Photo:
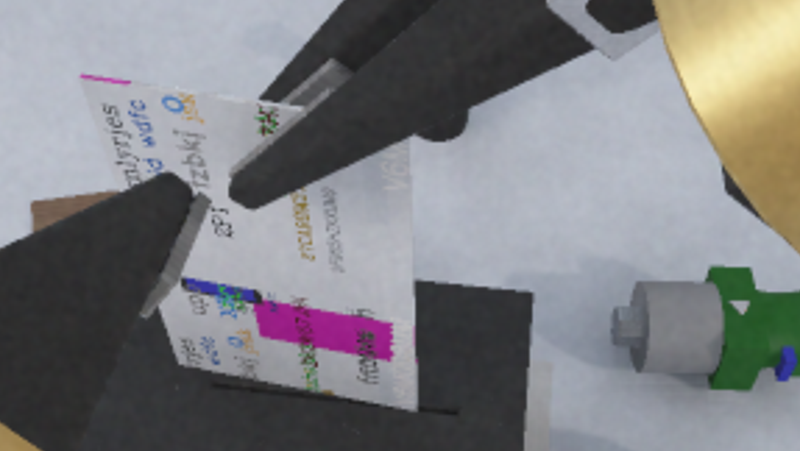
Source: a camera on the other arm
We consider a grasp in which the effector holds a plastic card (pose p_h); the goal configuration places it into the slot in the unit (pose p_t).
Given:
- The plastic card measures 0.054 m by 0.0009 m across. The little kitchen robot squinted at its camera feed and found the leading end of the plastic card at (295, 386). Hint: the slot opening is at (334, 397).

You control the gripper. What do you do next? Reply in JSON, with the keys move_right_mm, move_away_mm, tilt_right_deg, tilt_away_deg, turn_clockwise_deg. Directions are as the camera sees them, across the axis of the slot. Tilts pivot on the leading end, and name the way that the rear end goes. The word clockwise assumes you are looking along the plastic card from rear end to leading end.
{"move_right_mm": 8.3, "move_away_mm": -1.9, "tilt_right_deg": 4, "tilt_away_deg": 5, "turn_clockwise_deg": -7}

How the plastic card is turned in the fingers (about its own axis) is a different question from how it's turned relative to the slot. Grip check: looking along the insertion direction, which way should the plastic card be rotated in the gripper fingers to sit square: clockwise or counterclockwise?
Counterclockwise

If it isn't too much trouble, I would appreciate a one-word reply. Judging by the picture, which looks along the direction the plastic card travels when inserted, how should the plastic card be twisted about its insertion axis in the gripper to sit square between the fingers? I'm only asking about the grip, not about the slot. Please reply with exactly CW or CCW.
CCW
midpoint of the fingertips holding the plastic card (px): (242, 168)
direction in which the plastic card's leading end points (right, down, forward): [0.07, 0.52, 0.85]
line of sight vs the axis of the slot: 36 degrees
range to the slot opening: 25.3 cm
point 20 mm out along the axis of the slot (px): (333, 340)
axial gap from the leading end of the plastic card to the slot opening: 2 mm
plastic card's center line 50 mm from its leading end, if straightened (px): (284, 224)
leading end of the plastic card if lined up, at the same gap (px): (334, 391)
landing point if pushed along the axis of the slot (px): (296, 392)
